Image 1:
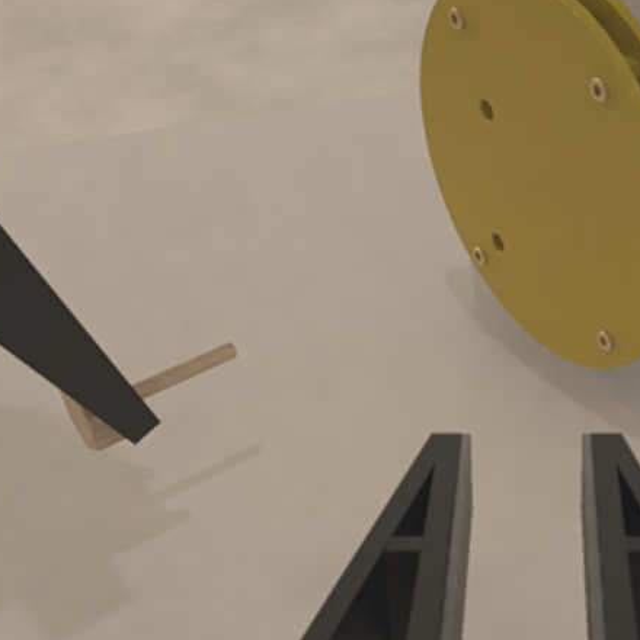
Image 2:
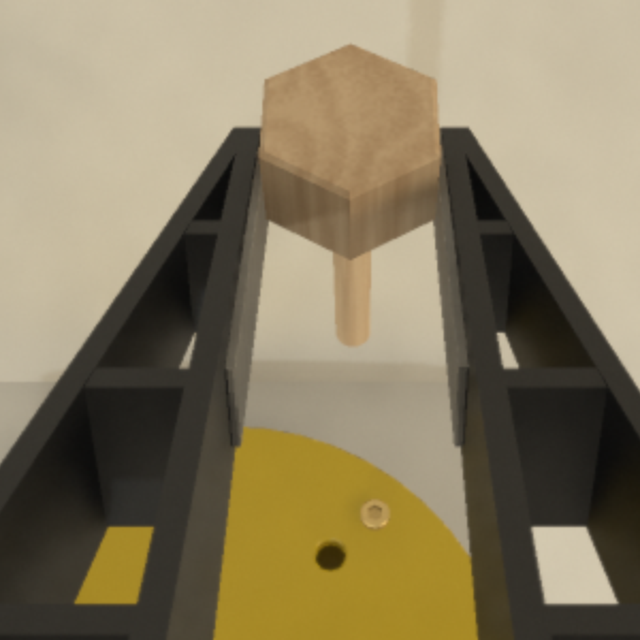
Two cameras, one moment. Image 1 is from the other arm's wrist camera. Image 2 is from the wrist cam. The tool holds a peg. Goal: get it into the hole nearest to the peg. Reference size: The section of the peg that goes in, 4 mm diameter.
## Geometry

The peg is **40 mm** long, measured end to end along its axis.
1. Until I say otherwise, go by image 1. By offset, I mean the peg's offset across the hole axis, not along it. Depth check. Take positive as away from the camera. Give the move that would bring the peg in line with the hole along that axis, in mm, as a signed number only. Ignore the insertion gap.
-3

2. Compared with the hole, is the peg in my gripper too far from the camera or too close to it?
It's too far from the camera.

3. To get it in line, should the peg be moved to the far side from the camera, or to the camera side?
To the camera side, 3 mm.

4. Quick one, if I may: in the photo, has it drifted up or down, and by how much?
Up, 3 mm

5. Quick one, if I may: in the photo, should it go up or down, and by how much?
Down, 3 mm

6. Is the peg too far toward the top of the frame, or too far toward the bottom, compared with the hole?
Too far toward the top
